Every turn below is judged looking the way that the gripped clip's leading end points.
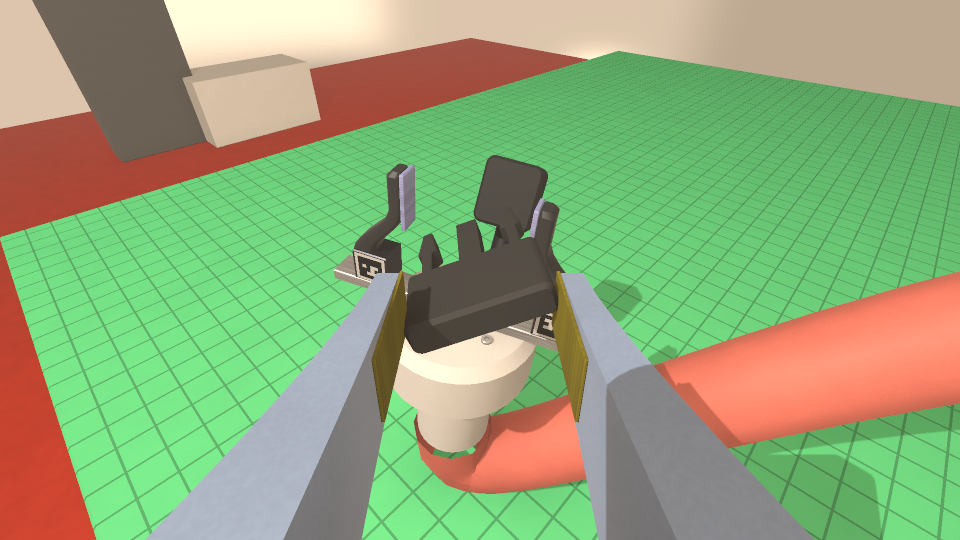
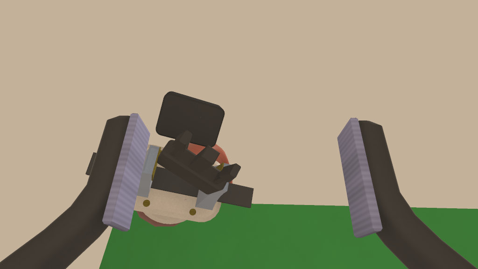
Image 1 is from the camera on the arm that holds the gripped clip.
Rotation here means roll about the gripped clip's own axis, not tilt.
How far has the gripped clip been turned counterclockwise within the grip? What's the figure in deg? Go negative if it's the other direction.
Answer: +19
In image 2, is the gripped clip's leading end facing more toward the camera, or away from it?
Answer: toward
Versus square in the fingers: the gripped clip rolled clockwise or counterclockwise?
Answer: counterclockwise
